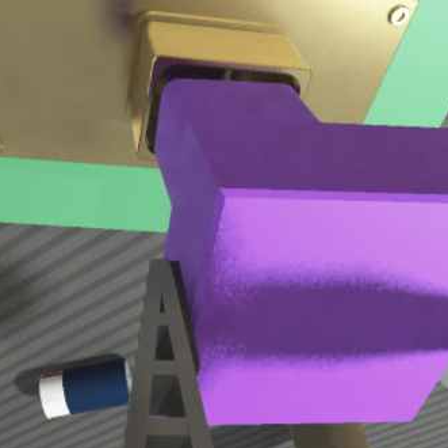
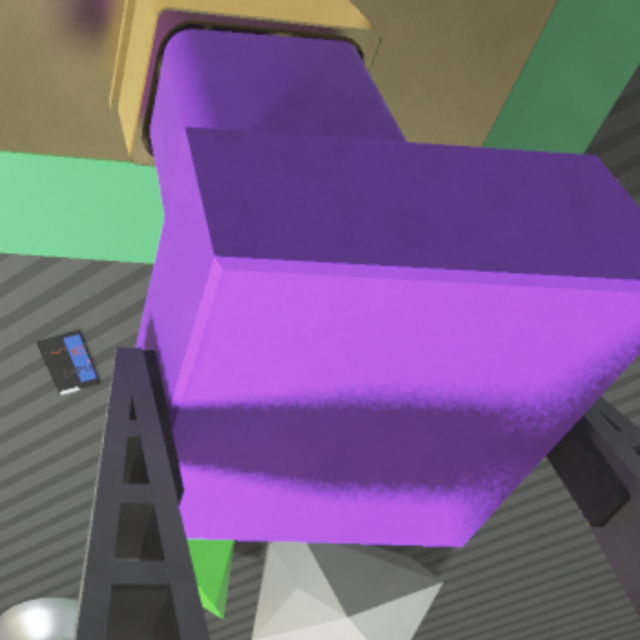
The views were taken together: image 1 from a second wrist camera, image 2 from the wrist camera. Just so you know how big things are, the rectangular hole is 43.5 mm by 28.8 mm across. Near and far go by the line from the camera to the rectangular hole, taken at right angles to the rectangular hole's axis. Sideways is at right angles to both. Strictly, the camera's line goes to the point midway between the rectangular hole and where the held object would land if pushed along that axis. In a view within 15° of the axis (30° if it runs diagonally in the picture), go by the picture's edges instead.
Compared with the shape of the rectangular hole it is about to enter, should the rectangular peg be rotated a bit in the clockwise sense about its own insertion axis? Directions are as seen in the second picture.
Yes
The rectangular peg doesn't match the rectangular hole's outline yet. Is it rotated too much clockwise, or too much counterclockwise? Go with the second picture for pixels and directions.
It's rotated too much counterclockwise.
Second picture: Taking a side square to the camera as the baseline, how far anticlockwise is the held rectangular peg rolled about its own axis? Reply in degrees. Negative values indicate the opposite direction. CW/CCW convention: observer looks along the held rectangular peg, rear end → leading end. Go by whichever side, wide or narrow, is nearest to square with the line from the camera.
-32
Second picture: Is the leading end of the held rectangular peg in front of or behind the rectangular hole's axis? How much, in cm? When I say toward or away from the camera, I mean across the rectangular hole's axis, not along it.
in front, 0.2 cm
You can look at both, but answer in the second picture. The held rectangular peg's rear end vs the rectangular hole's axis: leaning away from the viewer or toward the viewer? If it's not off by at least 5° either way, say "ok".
ok
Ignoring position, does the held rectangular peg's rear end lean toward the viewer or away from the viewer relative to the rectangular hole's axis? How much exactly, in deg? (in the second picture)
away, 3°
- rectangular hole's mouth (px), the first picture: (220, 117)
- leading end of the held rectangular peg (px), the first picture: (222, 124)
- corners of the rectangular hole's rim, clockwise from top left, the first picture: (161, 64), (303, 78), (272, 163), (145, 153)
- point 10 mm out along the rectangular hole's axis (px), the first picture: (226, 133)
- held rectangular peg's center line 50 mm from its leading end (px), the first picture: (268, 207)
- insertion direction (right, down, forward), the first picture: [-0.05, -0.73, 0.68]
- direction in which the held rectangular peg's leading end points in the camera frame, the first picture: [-0.08, -0.67, 0.74]
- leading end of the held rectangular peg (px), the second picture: (250, 98)
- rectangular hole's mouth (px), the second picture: (249, 102)
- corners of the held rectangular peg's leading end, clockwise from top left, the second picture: (168, 27), (365, 42), (321, 159), (146, 147)
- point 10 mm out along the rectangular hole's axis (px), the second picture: (259, 121)
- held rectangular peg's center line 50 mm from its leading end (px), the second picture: (298, 238)
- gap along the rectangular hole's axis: 0.2 cm
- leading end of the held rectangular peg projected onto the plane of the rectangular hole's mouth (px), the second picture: (248, 94)
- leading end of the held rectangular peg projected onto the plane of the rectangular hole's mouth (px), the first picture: (221, 122)
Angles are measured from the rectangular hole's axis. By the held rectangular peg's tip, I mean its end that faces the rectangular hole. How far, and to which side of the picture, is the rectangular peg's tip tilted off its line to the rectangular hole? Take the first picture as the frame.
4° to the left
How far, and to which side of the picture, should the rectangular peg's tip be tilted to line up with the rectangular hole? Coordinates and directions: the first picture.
4° to the right
